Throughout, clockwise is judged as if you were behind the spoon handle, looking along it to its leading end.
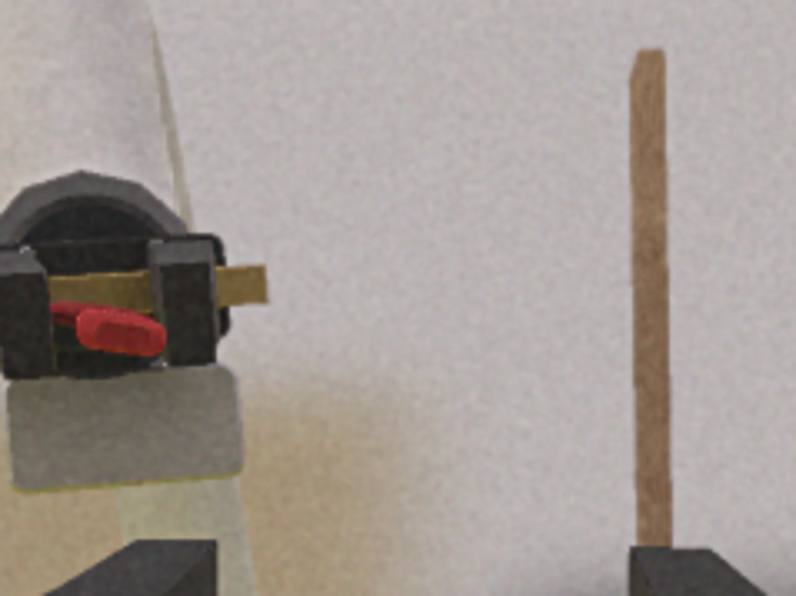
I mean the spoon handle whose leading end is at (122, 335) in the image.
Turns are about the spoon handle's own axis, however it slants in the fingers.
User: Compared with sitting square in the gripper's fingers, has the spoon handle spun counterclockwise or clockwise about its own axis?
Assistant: Counterclockwise

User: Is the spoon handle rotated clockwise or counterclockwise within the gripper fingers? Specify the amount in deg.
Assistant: Counterclockwise, 13°
